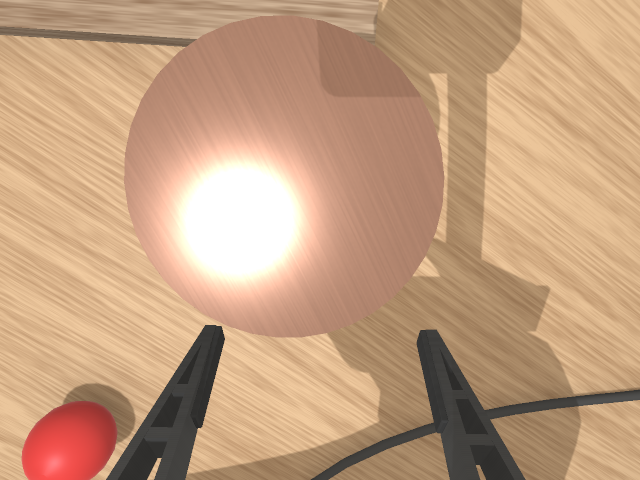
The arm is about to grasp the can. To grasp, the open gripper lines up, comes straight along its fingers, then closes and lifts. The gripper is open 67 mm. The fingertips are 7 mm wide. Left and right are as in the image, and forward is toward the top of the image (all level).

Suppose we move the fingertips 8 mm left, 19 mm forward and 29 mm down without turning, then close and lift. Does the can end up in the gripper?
No.

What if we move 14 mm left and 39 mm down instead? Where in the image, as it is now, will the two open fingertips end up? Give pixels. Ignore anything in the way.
(216, 289) and (365, 292)

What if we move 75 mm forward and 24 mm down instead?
(228, 109) and (414, 112)

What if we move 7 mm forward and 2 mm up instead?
(221, 316) and (420, 320)

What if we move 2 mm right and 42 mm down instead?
(252, 286) and (398, 289)
